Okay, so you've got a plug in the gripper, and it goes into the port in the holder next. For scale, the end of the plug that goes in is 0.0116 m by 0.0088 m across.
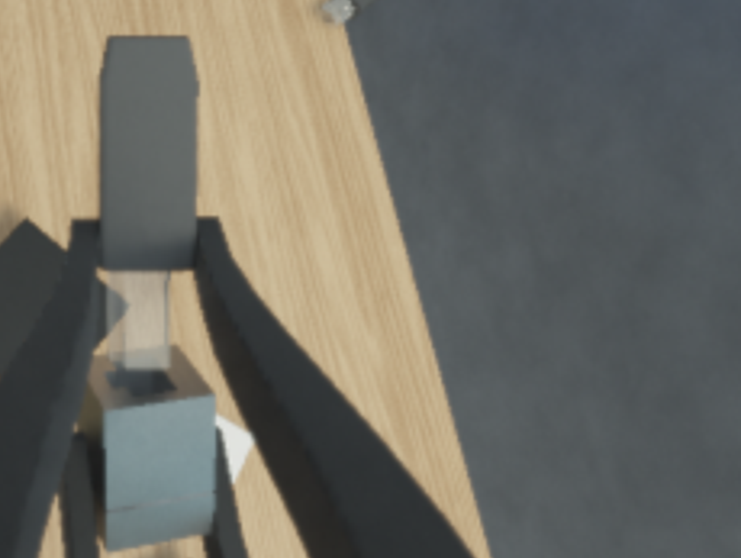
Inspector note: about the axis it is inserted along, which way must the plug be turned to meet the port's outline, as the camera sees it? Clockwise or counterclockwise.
counterclockwise
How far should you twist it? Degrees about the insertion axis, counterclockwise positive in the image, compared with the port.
+16
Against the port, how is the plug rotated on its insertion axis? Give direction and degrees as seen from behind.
Clockwise 16°
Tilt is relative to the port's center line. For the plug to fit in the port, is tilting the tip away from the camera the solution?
Yes
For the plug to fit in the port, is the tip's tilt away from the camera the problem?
No
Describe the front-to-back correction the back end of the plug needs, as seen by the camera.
Leaning toward the camera
